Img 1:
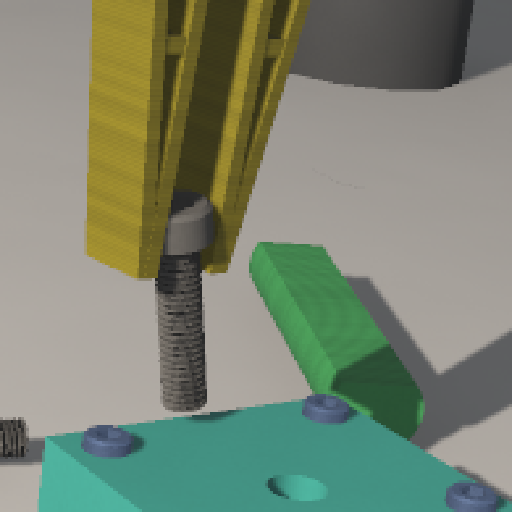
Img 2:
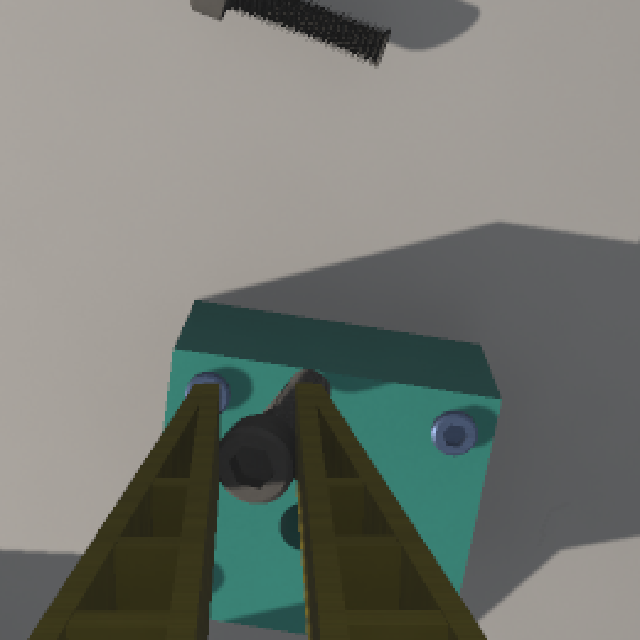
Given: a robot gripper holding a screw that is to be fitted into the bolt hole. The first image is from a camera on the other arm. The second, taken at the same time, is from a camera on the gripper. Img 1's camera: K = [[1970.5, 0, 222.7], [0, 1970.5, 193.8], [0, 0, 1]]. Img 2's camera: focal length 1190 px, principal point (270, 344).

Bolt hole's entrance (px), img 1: (297, 487)
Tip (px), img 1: (184, 402)
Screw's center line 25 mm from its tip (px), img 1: (175, 222)
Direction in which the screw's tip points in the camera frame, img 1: [0.04, 0.92, 0.40]
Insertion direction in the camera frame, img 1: [-0.12, 0.96, 0.27]
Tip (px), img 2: (310, 389)
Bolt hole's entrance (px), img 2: (305, 526)
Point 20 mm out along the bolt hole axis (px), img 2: (301, 597)
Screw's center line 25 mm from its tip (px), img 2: (258, 459)
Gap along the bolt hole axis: 2.9 mm
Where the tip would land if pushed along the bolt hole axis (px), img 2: (310, 382)
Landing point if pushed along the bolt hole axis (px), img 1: (182, 423)
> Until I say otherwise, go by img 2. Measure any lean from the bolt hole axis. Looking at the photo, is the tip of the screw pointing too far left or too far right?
It's pointing too far right.
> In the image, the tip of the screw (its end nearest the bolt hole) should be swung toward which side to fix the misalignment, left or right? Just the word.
left
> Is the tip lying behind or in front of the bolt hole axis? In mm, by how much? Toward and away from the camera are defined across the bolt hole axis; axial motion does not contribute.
In front, 21.4 mm
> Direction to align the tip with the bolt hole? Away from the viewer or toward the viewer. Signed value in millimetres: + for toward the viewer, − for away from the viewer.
-21.4
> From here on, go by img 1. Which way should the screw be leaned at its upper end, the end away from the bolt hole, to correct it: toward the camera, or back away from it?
Back away from it
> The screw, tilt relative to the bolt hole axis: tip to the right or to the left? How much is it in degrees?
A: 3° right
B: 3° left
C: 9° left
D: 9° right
D
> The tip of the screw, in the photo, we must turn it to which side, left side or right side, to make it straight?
left
